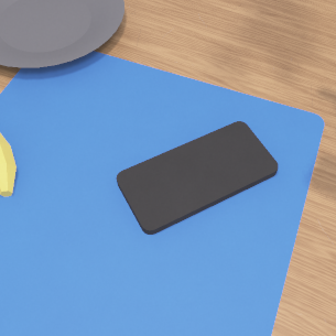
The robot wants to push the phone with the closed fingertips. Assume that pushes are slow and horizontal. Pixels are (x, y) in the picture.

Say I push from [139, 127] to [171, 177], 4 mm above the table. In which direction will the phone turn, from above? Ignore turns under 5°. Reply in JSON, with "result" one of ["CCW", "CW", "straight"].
{"result": "CCW"}
